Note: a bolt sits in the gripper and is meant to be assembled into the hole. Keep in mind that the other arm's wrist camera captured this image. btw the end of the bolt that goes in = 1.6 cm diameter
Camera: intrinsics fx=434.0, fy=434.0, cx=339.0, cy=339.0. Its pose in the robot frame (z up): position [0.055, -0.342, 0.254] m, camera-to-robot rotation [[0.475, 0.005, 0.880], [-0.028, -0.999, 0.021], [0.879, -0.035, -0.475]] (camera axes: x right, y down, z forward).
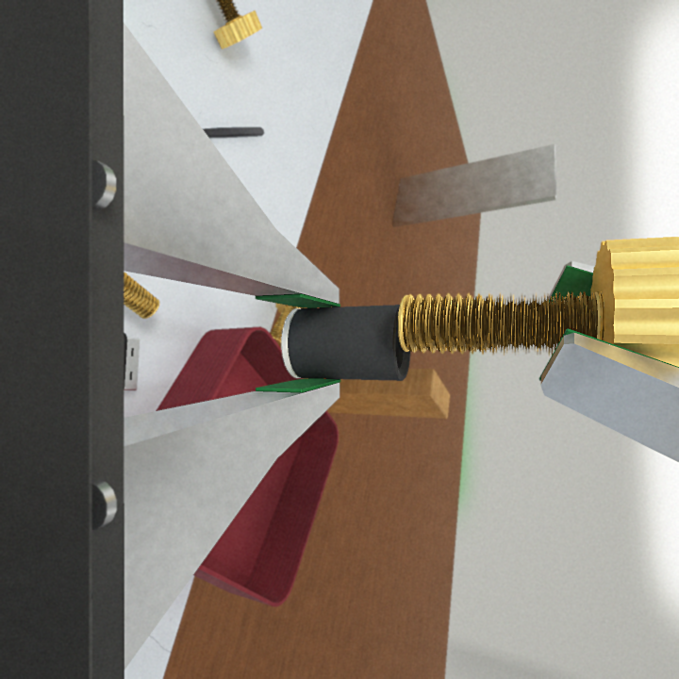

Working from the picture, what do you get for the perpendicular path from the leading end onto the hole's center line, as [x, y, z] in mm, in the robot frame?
[12.1, -5.2, -1.7]

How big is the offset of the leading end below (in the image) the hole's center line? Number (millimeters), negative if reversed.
-5.5

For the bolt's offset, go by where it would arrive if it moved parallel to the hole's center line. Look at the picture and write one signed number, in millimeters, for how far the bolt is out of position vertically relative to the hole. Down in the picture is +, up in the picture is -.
-5.5 mm

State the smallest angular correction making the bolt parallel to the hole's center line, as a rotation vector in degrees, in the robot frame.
[-2, 2, 0]

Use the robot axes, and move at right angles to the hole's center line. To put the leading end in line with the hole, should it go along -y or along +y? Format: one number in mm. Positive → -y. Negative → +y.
5.2

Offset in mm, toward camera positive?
12.1 mm

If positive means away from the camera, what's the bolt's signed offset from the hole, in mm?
-12.1 mm

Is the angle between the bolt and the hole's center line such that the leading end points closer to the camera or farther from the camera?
Farther

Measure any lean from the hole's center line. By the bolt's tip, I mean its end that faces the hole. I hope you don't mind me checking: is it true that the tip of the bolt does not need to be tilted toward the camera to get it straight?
No

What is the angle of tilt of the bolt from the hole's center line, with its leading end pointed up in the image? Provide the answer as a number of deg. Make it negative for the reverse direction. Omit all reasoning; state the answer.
2

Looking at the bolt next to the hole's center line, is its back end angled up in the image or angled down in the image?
Down

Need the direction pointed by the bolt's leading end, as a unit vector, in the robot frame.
[-0.09, 0.06, -0.99]

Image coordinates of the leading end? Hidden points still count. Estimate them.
(405, 323)

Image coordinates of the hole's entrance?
(403, 342)

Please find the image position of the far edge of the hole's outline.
(409, 342)

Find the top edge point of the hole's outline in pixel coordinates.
(403, 315)

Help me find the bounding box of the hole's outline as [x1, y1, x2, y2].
[397, 315, 409, 370]

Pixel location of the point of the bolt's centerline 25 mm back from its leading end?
(502, 324)

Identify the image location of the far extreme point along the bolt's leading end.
(411, 323)

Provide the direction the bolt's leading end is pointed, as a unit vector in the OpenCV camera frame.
[-0.92, -0.02, 0.40]

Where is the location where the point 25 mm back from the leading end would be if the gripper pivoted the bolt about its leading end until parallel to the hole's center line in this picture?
(502, 321)

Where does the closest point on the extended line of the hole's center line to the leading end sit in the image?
(414, 342)

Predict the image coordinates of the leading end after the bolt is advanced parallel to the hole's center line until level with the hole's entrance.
(393, 323)
